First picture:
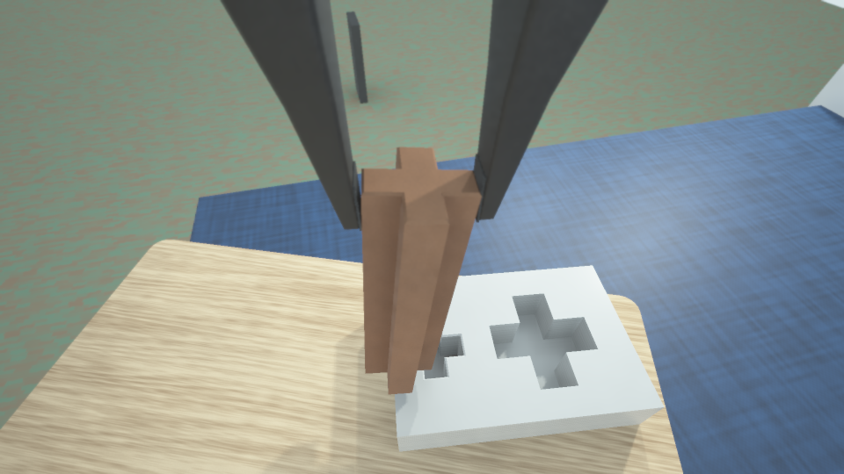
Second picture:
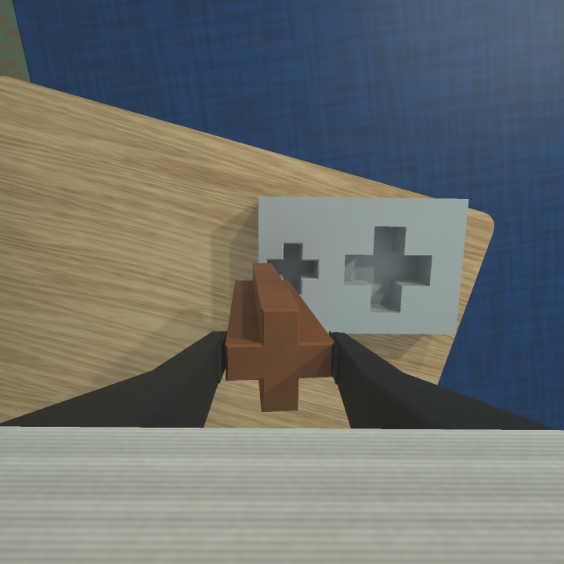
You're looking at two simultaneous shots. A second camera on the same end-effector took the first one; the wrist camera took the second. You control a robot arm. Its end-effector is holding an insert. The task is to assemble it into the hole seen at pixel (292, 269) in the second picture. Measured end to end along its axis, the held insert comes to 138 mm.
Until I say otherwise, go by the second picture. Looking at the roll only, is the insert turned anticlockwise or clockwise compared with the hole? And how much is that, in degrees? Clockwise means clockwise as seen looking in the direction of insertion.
0°

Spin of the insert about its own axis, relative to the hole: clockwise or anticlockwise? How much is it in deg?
0°

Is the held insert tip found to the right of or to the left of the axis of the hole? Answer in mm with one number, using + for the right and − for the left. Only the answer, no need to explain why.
-22.6

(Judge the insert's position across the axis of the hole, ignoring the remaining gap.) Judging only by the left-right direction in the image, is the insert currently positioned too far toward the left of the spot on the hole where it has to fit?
Yes

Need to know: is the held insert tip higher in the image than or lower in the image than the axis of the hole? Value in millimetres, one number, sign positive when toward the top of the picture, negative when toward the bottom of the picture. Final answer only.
-12.7

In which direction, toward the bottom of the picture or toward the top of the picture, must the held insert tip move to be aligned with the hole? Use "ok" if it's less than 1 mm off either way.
up

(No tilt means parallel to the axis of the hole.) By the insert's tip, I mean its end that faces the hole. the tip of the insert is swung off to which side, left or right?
left

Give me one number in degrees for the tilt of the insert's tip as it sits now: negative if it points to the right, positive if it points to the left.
+5°
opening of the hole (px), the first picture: [432, 347]
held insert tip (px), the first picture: [398, 361]
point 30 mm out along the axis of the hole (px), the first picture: [433, 324]
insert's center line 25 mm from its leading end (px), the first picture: [400, 341]
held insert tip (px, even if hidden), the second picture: [261, 289]
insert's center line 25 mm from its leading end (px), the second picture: [263, 296]
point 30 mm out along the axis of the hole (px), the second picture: [293, 275]
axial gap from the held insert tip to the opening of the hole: 13.5 mm
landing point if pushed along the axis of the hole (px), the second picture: [262, 285]
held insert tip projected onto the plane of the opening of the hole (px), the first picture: [398, 370]

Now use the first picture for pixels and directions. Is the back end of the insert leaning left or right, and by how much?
Right, 5°

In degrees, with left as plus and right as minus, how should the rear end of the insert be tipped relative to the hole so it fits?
+5°
